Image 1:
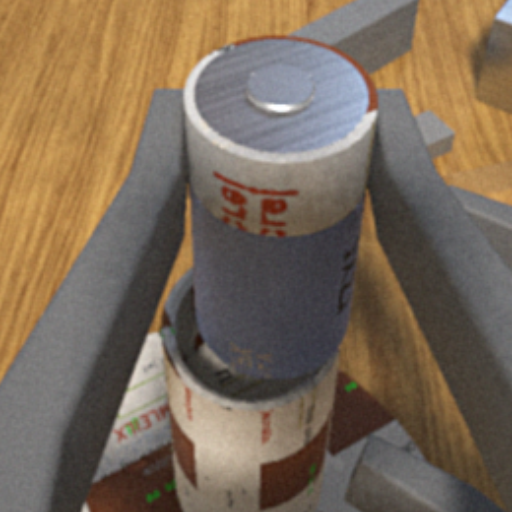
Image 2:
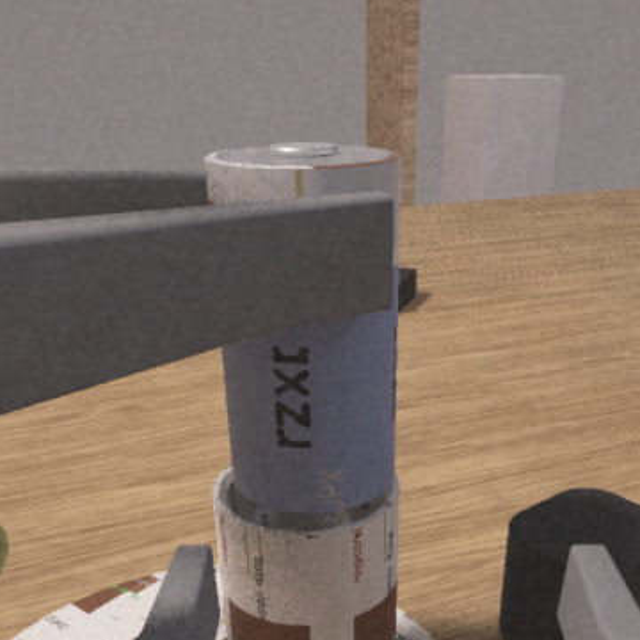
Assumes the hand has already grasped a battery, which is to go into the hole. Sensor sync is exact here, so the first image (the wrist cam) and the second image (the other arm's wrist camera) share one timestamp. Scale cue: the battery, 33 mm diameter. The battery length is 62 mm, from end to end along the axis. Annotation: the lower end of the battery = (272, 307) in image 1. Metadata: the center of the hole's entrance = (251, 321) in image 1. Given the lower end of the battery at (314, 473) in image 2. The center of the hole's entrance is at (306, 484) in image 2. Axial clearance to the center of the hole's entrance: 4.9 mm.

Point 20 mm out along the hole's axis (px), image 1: (251, 262)
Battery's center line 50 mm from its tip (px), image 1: (278, 138)
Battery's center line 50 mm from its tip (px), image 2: (305, 221)
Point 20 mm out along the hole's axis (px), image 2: (302, 397)
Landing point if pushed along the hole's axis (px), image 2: (314, 494)
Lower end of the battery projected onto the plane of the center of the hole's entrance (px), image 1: (271, 320)

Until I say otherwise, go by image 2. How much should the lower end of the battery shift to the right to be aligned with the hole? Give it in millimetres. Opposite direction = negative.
-2

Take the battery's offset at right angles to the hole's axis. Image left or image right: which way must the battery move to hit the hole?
Image left

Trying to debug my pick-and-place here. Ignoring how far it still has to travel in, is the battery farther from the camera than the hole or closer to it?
Closer

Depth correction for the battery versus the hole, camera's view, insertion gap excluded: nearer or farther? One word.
farther
